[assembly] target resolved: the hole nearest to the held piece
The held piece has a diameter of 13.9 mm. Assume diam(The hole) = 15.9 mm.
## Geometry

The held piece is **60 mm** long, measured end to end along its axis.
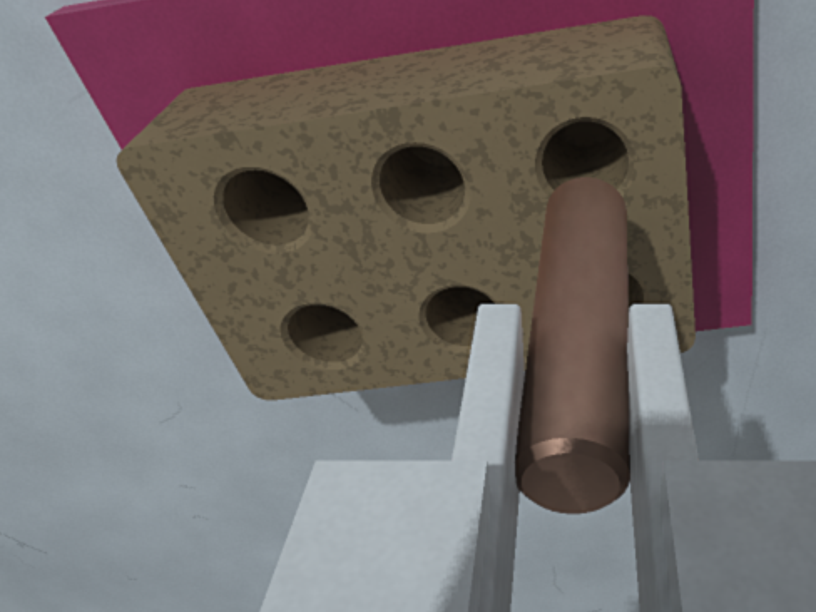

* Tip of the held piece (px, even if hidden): (586, 209)
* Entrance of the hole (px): (585, 166)
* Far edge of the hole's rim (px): (586, 205)
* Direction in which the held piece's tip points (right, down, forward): [0.04, -0.70, 0.71]
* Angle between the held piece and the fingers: 5°
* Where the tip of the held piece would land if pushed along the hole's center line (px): (585, 180)
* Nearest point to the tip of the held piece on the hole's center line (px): (586, 195)
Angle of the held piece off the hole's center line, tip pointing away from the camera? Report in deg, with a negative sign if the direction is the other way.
-3
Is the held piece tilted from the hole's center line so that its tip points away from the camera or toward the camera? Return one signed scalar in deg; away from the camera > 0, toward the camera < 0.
-3
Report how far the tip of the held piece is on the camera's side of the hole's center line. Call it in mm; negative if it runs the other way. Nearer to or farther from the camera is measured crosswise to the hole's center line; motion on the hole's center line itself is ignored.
-2.8
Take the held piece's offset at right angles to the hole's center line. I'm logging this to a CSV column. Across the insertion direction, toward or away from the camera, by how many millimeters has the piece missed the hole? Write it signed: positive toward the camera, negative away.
-2.8
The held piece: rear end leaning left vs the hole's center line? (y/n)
Yes
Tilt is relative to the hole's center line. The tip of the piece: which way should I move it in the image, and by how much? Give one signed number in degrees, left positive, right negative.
3°
